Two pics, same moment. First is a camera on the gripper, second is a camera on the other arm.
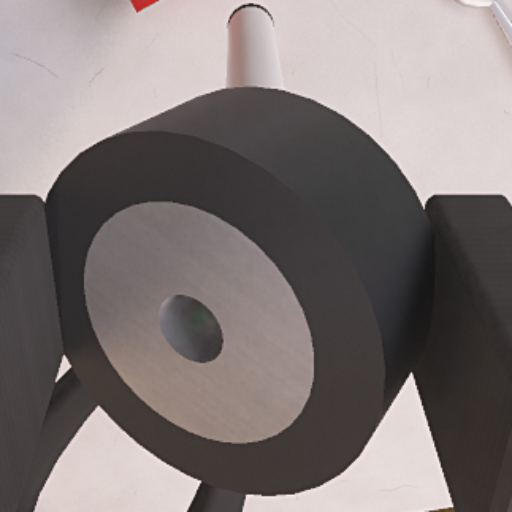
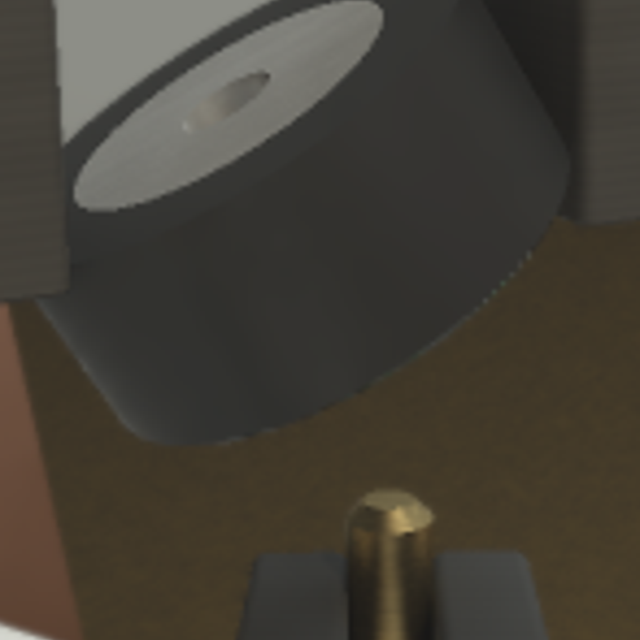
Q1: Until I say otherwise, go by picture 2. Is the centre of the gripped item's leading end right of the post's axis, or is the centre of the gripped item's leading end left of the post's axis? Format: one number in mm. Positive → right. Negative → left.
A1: -4.0
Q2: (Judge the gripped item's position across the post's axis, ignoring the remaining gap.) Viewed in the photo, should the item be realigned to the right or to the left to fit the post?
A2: Right
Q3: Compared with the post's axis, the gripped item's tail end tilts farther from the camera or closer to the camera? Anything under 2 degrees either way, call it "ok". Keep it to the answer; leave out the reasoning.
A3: Closer
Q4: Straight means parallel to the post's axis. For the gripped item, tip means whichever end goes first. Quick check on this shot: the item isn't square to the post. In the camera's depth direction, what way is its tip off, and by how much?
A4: Away from the camera, 11°
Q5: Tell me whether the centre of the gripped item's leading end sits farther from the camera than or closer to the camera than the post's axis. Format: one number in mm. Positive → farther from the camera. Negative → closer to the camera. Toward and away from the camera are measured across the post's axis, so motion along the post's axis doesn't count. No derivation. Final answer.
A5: +8.6
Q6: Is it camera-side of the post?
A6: No.
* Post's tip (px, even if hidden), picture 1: [265, 250]
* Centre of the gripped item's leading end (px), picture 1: [271, 258]
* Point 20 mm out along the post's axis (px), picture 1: [270, 322]
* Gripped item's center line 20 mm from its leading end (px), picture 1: [190, 328]
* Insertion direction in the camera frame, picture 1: [0.00, -0.53, 0.85]
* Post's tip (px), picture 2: [388, 499]
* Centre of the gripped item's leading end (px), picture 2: [339, 278]
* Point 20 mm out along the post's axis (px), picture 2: [385, 284]
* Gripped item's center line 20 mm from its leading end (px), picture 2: [226, 102]
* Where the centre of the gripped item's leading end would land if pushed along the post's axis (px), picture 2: [343, 465]
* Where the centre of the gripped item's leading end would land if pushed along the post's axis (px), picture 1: [266, 198]
